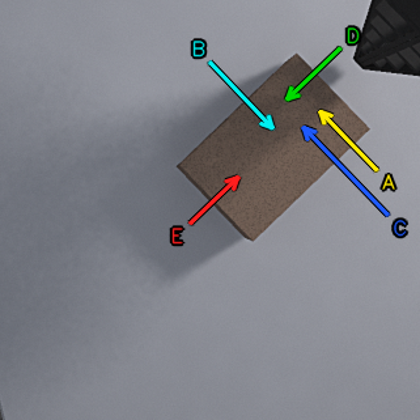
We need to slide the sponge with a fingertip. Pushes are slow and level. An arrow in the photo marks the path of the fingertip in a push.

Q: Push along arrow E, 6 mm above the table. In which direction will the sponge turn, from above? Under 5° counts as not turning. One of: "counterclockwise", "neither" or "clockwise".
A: neither
